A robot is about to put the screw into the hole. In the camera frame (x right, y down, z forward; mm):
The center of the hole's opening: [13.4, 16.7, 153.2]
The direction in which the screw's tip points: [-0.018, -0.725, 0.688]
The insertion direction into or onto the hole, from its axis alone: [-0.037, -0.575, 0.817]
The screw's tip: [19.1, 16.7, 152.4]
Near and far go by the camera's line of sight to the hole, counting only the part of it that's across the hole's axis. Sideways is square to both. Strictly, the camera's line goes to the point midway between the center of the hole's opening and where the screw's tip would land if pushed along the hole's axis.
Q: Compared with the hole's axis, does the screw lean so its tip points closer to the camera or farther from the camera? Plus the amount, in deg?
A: closer, 11 degrees
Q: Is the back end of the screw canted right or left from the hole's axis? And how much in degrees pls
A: left, 3 degrees
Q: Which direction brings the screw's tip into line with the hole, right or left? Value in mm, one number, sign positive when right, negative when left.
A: -6
